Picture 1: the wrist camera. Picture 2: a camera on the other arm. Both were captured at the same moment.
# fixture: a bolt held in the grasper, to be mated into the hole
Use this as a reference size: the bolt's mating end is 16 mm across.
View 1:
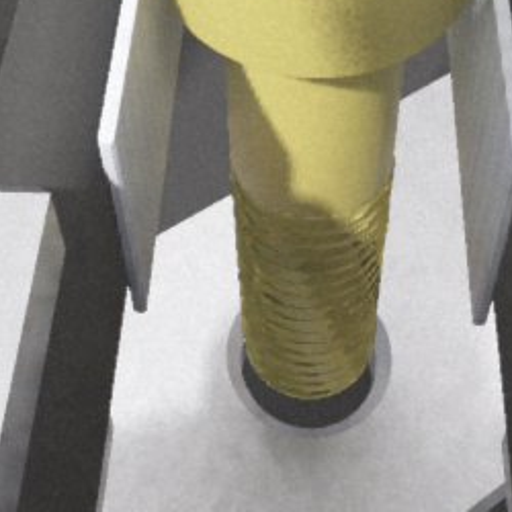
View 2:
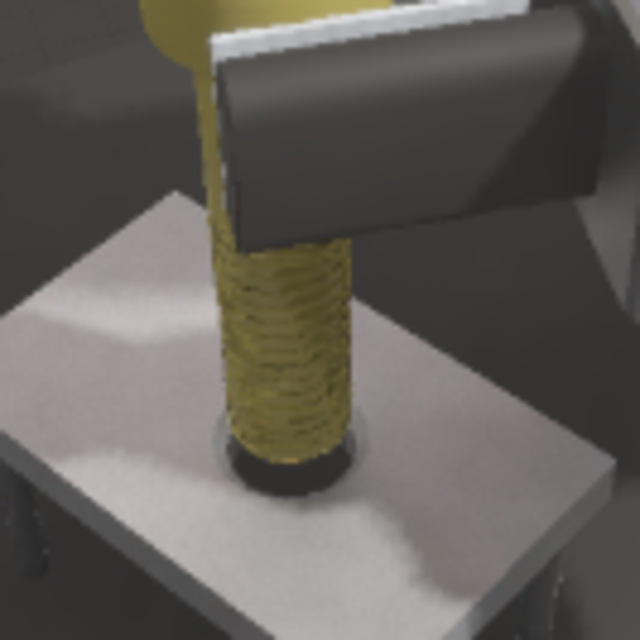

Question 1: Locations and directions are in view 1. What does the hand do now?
It's lined up and straight, so push it straight in.
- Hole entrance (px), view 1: (309, 353)
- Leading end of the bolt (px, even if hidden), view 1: (308, 335)
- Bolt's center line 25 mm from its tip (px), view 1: (310, 225)
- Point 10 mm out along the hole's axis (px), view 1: (312, 314)
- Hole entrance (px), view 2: (290, 438)
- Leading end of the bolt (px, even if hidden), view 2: (290, 416)
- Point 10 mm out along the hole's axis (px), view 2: (287, 387)
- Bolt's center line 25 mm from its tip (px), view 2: (282, 282)
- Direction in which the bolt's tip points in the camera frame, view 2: [0.08, 0.65, 0.75]
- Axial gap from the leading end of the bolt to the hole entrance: 4.7 mm
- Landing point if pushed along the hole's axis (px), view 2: (291, 440)
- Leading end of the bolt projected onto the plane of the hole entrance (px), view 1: (306, 353)
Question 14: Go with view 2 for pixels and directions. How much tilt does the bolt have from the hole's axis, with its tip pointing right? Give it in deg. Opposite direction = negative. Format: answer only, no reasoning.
0
